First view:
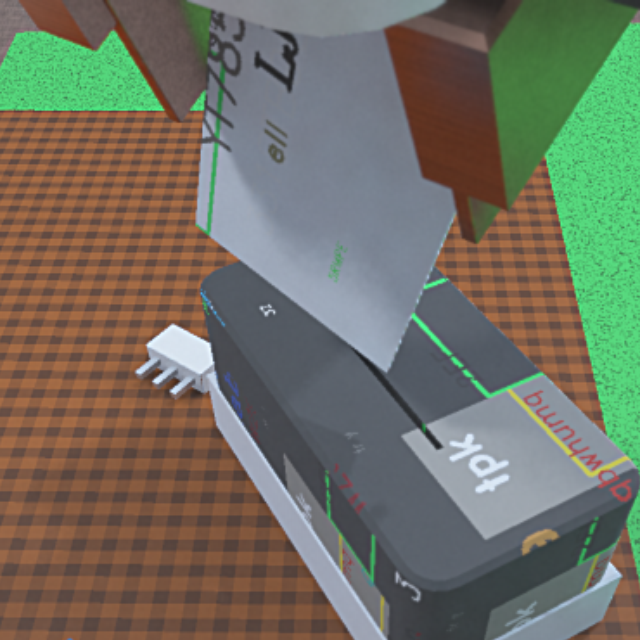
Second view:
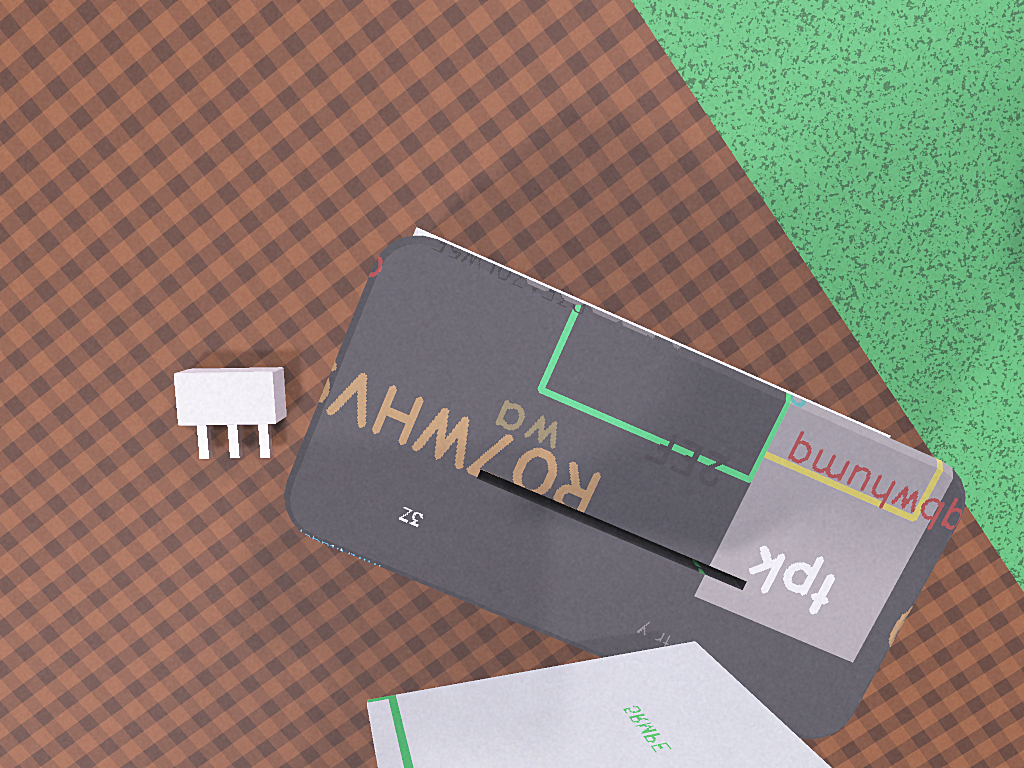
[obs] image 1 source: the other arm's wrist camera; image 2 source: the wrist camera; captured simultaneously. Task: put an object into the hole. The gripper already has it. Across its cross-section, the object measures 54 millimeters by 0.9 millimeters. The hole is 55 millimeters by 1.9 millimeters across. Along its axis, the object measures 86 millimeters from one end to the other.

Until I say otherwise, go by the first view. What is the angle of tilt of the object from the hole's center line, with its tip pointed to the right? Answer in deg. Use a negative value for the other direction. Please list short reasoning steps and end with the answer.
Tip at [290, 297]
50 mm back along its center line: [336, 96]
If it were straight, that would be at [270, 58]
The difference has a component of 65.4 px to the right
At about 5.95 px/mm, that's 65.4 / 5.95 = 11.0 mm
Its back end leans asin(11.0 / 50) = 13° that way, so its tip points to the left
Answer: -13
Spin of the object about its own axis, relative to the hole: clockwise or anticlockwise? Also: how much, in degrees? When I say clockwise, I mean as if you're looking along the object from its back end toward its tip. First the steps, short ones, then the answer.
Across its tip, its midline runs from [201, 228] to [382, 368]
Matched to the hole, that would run from [240, 211] to [344, 390]
So it's rolled about 24° anticlockwise
Answer: anticlockwise, 24°
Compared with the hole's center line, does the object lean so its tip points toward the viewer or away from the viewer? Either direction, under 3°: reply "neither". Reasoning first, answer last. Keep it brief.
If it were straight, the object would be seen about 52° from end-on
It's seen about 42° from end-on
Its back end leans 52 - 42 = 10° toward the viewer, so its tip points away from the viewer
Answer: away
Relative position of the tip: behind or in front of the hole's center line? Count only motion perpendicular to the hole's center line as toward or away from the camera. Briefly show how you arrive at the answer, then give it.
The first view: tip at [290, 297], hole at [379, 375]
The second view: tip at [541, 670], hole at [613, 530]
Let g be the gap along the axis, d the offset away from the first view's camera, and s the offset to the right in the first view
s ≈ -19.8 mm
In the first view it looks 16.5 mm out along the axis: 0.73 g + 0.68 d + 0.04 s = 16.5
In the second view it looks 16.3 mm out along the axis: 0.36 g - 0.89 d - 0.28 s = 16.3
Solving: g = 25.4 mm, d = -1.8 mm
Answer: in front
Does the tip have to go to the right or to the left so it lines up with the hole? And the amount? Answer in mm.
right, 19.8 mm
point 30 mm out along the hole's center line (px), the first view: [381, 272]
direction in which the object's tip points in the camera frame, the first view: [-0.22, 0.42, 0.88]
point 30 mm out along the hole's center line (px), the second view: [640, 601]
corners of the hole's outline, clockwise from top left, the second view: [482, 470], [745, 580], [740, 589], [478, 479]
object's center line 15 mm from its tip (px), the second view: [576, 727]
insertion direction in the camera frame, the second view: [0.00, -0.15, 0.99]
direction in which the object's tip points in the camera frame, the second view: [-0.29, -0.15, 0.95]
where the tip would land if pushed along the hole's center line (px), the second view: [536, 599]
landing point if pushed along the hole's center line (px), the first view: [298, 382]
